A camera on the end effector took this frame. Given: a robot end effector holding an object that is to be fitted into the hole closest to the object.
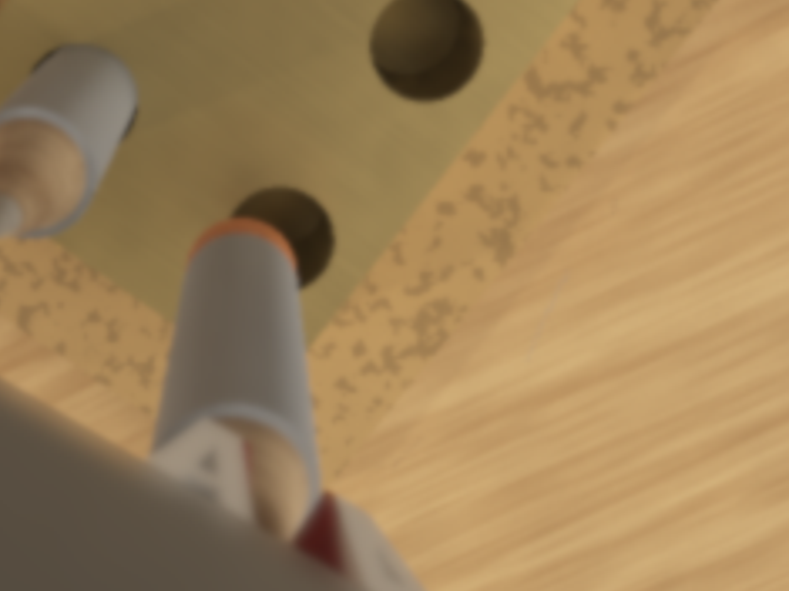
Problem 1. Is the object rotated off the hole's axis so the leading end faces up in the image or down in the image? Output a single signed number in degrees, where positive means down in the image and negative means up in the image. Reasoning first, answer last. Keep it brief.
Leading end at (240, 270)
50 mm back along its center line: (237, 368)
If it were straight, that would be at (235, 385)
The difference has a component of 17.4 px up in the image
At about 8.54 px/mm, that's 17.4 / 8.54 = 2.0 mm
Its back end leans asin(2.0 / 50) = 2° that way, so its leading end points down in the image
Answer: 2
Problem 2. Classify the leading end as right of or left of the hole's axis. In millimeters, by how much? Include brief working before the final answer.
Leading end at (240, 270), hole at (279, 240)
Gap along the axis ≈ 20.5 mm
Pushed straight in, it lands at (242, 236)
Its miss has a component of 37.8 px left
Scale that way ≈ 6.48 px/mm
Offset = 37.8 / 6.48 = 5.8 mm
Answer: 5.8 mm left
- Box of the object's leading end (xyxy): [193, 223, 287, 316]
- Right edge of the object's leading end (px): (287, 270)
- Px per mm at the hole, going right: 6.5
